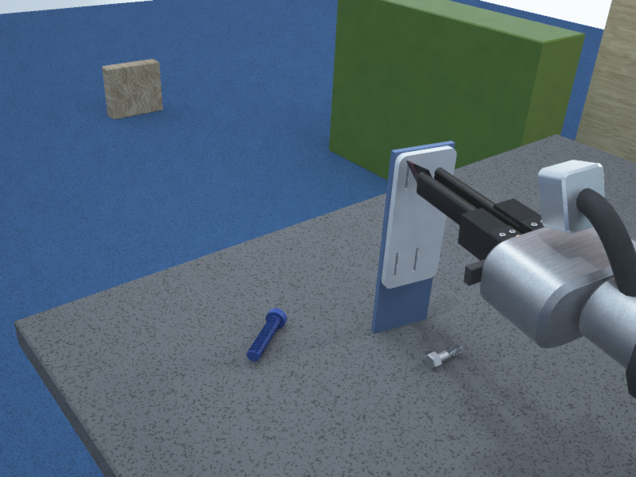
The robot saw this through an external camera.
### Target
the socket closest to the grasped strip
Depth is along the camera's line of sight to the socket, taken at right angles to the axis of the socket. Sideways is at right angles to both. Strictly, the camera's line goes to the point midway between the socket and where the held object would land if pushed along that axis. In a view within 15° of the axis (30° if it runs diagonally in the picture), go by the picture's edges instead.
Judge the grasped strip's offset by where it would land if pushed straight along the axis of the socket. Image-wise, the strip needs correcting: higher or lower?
Lower
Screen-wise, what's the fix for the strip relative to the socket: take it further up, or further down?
Take it further down on the screen.
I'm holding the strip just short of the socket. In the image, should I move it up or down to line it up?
down
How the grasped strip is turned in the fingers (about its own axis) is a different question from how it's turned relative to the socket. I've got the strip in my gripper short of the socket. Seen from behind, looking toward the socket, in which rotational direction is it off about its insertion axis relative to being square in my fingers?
Counter-clockwise
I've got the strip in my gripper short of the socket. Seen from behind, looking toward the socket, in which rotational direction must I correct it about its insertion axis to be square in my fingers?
Clockwise
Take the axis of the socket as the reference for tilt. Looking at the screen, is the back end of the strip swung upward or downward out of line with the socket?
upward
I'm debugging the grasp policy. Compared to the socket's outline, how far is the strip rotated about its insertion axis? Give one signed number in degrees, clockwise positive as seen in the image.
-30.0°
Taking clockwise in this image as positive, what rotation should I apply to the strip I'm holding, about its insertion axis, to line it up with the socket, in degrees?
+30.0°
